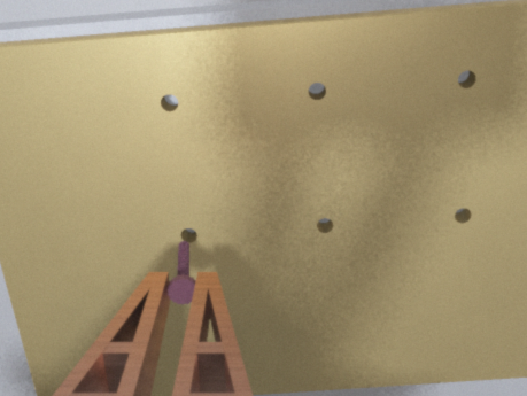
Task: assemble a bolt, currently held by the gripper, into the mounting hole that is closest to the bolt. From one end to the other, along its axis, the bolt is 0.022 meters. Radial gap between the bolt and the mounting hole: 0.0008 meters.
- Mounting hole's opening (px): (189, 235)
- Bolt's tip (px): (184, 245)
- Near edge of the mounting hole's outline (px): (191, 228)
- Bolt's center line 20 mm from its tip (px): (183, 287)
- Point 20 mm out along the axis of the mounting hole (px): (179, 270)
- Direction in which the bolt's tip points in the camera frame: [-0.12, -0.42, 0.90]
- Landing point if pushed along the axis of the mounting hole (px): (189, 228)
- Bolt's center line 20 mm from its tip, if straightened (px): (172, 284)

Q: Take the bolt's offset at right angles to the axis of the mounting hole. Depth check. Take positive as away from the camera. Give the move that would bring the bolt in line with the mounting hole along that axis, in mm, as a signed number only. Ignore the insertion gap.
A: +2

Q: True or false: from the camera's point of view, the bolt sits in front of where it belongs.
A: True

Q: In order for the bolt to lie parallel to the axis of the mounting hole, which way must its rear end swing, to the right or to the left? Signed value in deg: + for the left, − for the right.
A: 7

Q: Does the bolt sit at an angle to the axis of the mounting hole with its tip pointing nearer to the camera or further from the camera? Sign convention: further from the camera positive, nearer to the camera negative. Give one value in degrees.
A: 0
